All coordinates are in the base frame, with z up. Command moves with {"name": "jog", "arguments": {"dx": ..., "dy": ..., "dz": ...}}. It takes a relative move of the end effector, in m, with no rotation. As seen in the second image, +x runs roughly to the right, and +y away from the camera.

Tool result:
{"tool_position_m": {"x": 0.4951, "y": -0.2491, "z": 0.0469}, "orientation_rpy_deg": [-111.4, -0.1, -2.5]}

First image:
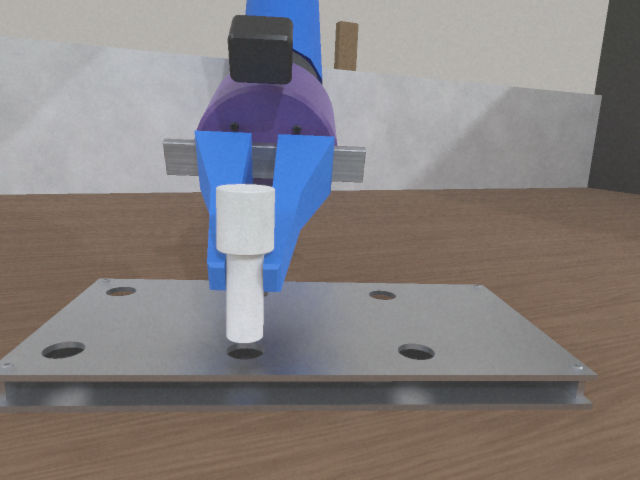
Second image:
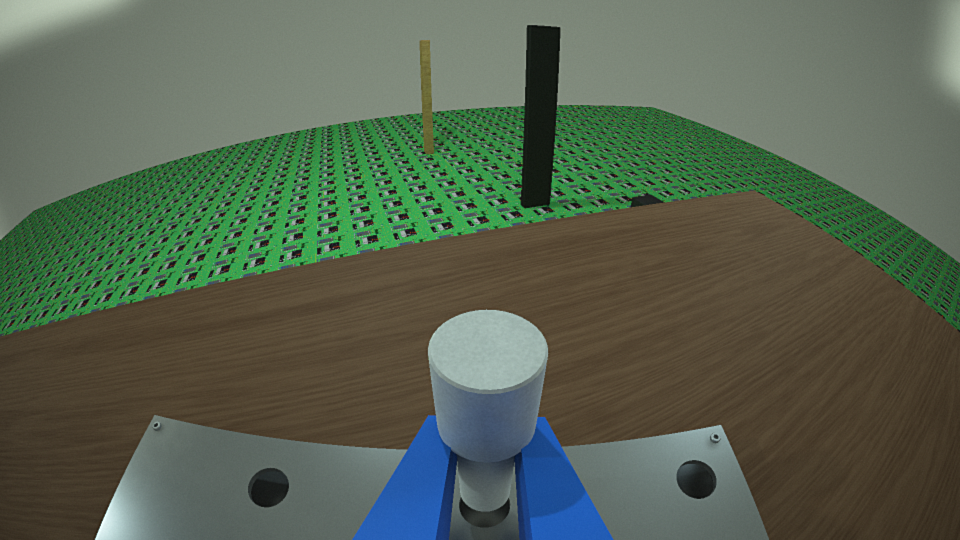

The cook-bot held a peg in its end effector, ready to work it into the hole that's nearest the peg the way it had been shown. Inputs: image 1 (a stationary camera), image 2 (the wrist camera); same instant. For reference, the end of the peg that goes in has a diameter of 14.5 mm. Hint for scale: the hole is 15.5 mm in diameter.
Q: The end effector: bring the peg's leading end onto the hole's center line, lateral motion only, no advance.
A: {"name": "jog", "arguments": {"dx": -0.0001, "dy": -0.0018, "dz": 0.0000}}
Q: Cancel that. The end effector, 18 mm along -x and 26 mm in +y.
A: {"name": "jog", "arguments": {"dx": -0.0180, "dy": 0.0260, "dz": 0.0000}}
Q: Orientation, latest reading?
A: [-111.4, -0.1, -2.5]
